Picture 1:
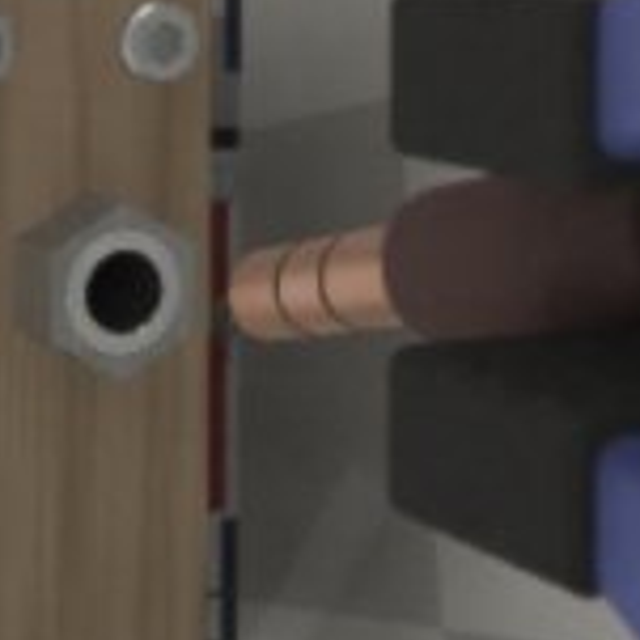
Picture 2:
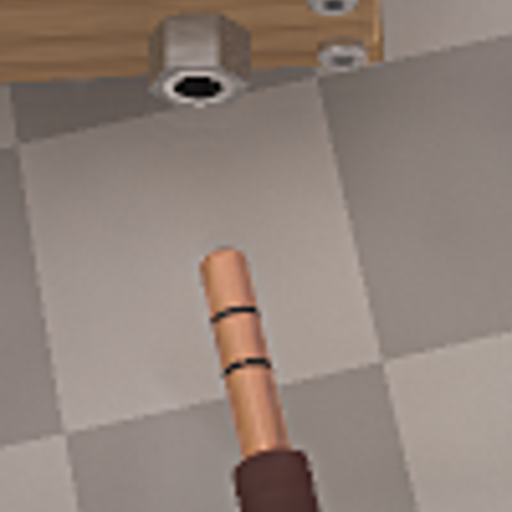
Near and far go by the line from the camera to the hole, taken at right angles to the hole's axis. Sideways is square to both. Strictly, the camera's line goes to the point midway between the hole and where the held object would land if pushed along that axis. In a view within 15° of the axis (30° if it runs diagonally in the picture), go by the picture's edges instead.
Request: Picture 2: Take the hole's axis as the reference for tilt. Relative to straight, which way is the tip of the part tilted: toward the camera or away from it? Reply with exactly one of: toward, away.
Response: away
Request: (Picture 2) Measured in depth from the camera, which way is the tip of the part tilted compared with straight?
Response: Away from the camera
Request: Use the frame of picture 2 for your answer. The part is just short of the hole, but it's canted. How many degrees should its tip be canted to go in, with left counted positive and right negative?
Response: -11.4°
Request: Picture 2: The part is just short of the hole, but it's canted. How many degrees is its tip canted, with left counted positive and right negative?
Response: +11.4°
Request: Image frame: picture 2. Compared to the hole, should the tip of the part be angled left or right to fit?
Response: Right.
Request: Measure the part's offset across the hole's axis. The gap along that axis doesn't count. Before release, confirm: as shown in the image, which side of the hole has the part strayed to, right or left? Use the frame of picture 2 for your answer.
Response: Right
